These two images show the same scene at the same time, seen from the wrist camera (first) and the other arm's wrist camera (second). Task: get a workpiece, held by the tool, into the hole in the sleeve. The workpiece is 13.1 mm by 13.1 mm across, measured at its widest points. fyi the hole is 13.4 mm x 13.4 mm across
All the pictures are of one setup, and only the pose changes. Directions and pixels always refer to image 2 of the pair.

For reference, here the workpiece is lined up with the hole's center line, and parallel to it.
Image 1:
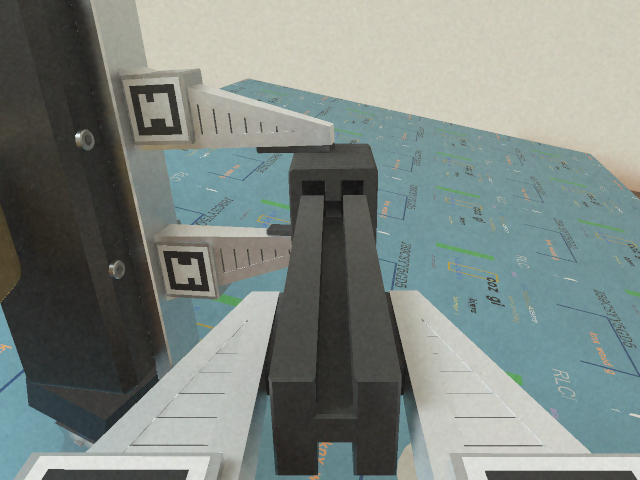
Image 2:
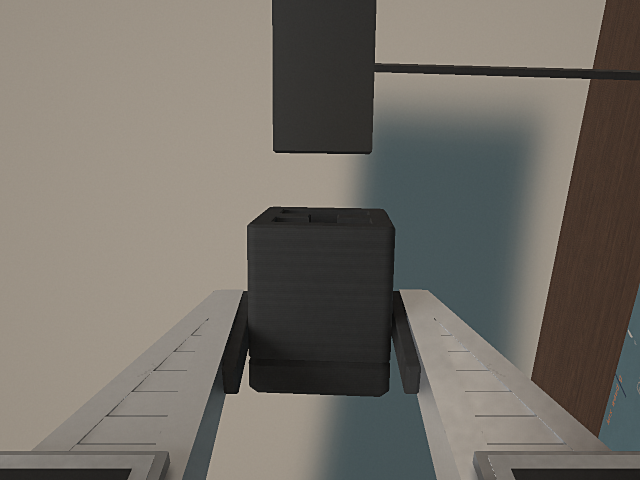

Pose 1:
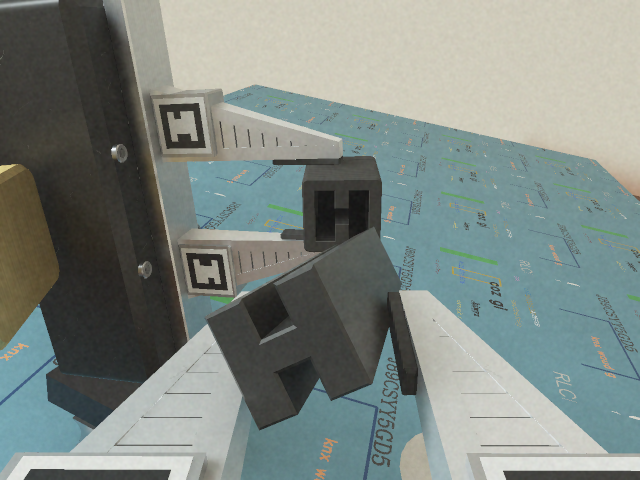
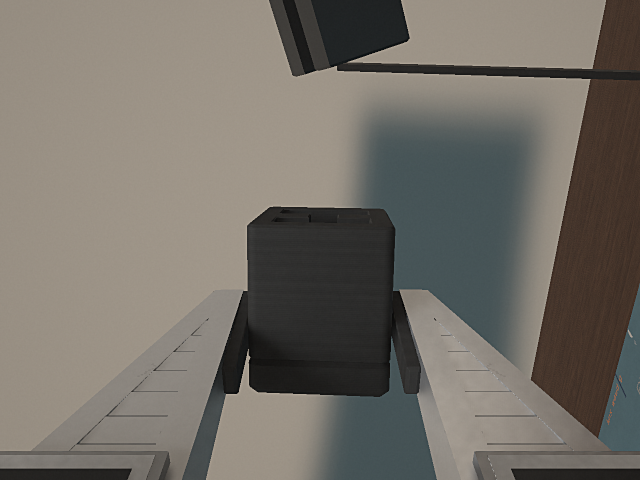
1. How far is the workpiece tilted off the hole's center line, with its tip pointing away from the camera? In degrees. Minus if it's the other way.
10.0

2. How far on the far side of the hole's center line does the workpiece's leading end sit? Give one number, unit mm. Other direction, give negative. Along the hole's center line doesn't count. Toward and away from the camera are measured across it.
3.6

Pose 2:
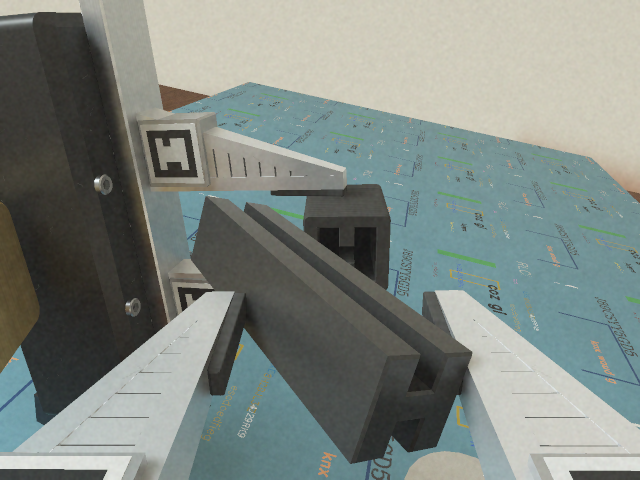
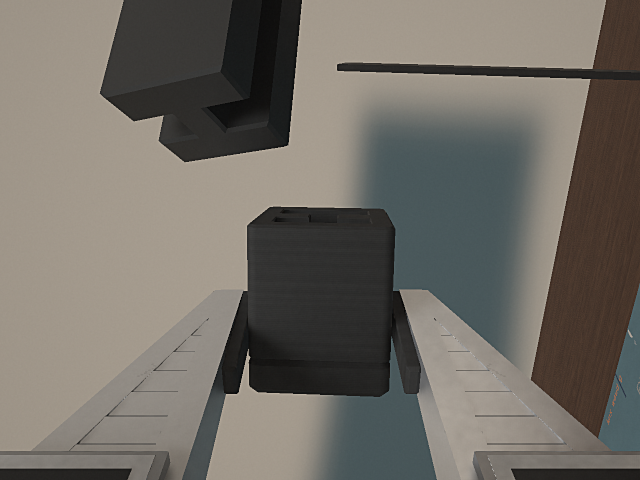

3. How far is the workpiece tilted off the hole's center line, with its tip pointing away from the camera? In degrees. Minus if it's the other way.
-30.9

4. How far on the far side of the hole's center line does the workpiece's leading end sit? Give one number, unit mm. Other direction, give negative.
-22.1

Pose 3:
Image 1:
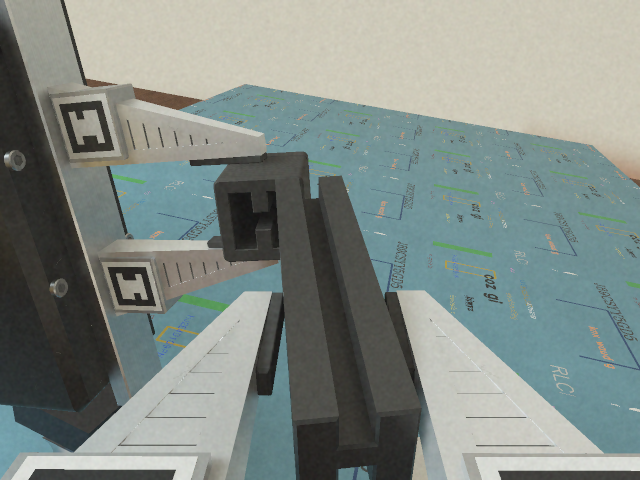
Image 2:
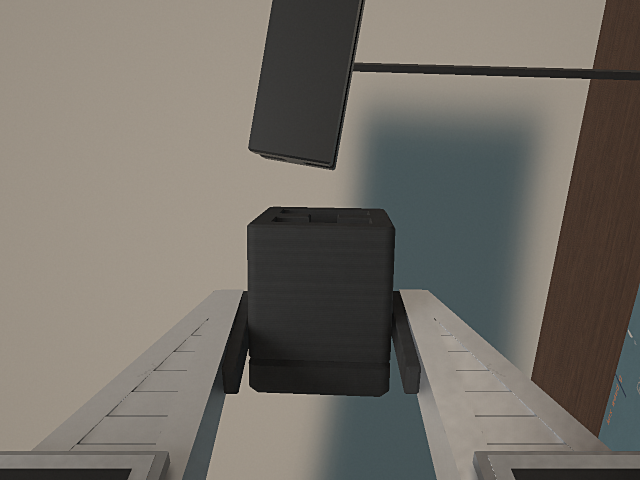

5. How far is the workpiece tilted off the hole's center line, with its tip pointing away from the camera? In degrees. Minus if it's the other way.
-6.2

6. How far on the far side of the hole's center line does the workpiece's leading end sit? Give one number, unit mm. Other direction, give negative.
11.6

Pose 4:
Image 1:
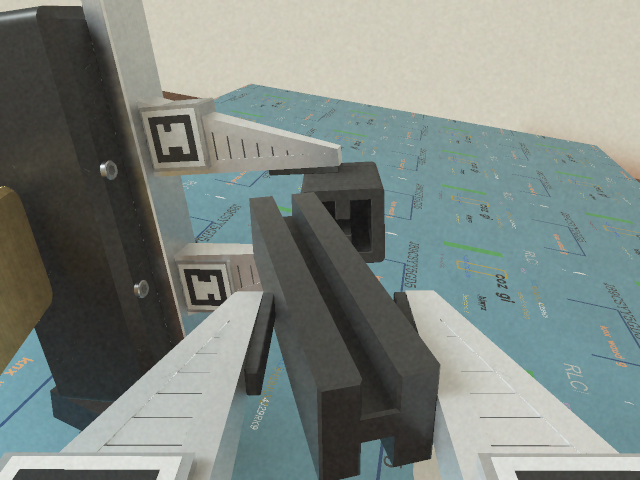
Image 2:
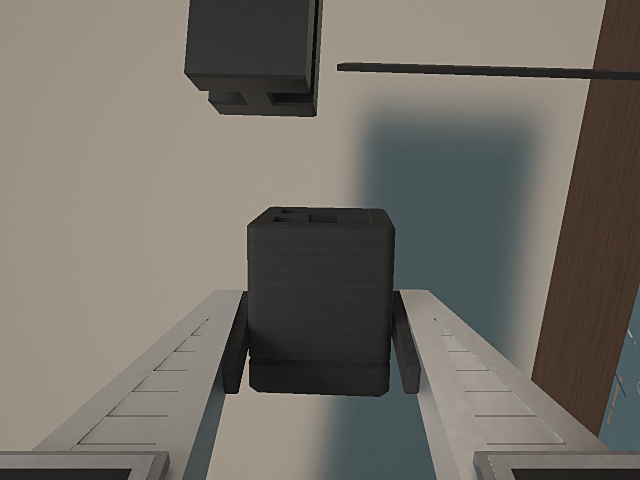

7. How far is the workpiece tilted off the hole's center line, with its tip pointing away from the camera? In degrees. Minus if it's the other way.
-14.9

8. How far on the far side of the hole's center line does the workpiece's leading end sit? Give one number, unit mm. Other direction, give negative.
-11.6

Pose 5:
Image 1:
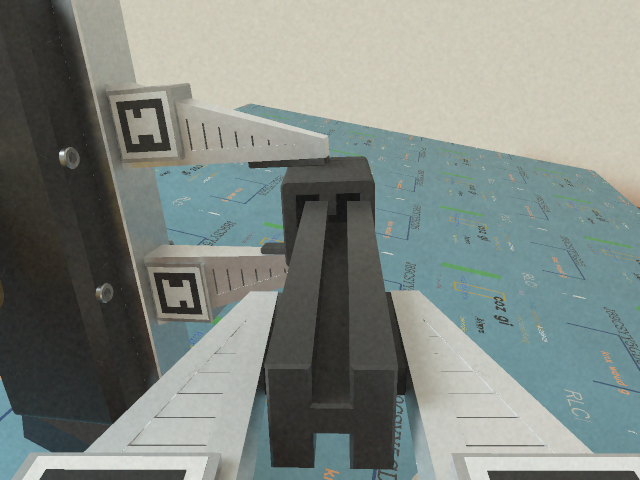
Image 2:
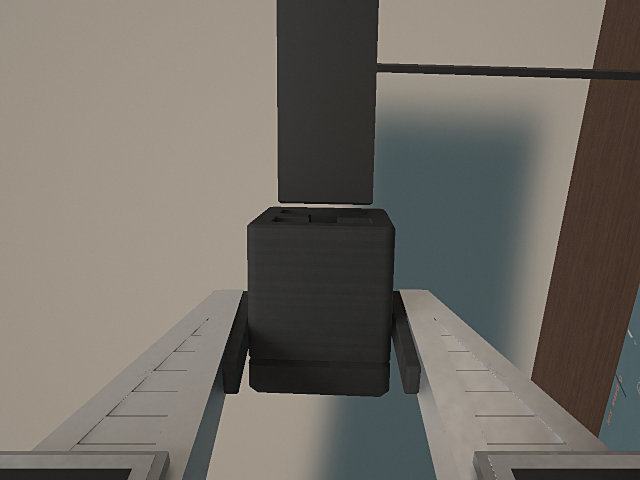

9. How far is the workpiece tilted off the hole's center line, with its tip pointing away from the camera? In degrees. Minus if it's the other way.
1.2

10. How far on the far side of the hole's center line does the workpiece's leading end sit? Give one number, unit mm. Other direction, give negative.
1.8
